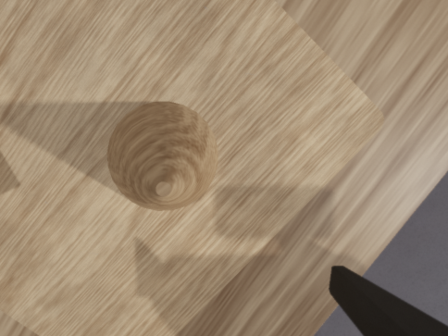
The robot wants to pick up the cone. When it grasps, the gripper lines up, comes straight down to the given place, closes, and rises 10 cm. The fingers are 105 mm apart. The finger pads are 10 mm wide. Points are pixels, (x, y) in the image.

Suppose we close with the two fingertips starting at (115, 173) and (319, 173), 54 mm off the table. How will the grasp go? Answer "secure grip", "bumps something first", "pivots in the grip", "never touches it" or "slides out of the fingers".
secure grip
